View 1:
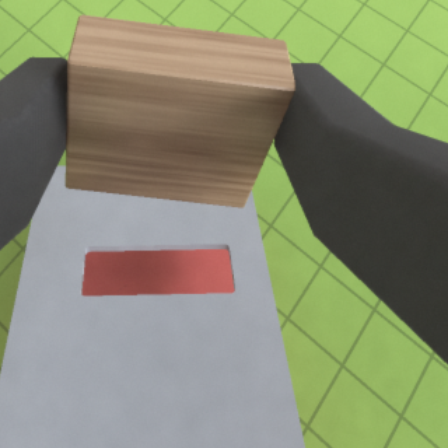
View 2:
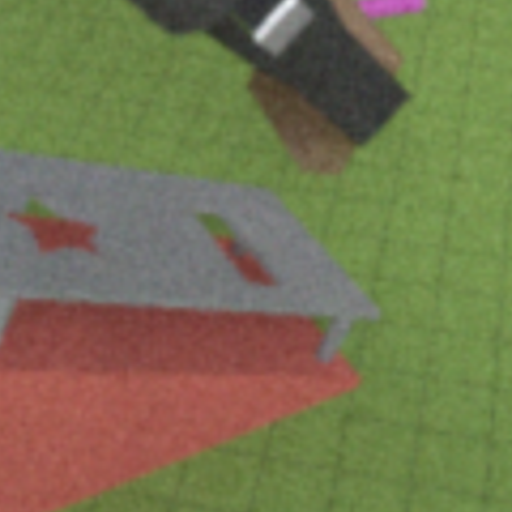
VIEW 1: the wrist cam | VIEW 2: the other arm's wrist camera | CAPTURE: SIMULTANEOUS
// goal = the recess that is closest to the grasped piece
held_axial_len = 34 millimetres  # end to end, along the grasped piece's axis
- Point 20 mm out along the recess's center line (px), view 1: [157, 218]
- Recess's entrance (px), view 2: [234, 243]
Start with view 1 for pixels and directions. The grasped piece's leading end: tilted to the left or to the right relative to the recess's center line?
Left
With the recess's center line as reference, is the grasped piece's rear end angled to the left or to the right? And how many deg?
Right, 8 degrees
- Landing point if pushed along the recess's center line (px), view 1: [157, 268]
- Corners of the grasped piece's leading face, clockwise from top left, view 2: [244, 85], [283, 90], [341, 176], [301, 173]
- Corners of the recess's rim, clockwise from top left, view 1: [85, 246], [228, 243], [236, 293], [80, 296]
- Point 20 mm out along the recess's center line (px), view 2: [266, 179]
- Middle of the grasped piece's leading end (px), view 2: [291, 129]
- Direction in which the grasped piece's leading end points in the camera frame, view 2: [-0.39, 0.77, 0.51]
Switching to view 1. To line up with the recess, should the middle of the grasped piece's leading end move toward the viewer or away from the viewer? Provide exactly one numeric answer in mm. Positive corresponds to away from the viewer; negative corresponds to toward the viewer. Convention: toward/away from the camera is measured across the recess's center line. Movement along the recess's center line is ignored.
0.0
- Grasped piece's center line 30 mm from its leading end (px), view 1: [179, 69]
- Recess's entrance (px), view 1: [157, 268]
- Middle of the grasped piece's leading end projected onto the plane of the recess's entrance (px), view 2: [234, 243]
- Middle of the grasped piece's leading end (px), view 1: [156, 173]
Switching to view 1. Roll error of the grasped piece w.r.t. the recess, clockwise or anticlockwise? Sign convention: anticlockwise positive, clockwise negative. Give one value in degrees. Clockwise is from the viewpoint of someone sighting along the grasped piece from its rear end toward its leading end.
-3
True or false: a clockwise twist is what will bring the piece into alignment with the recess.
False
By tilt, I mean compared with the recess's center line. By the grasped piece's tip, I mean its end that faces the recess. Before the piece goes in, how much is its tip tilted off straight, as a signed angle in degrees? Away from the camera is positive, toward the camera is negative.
+6°
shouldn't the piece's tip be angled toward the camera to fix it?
yes
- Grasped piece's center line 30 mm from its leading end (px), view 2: [343, 29]
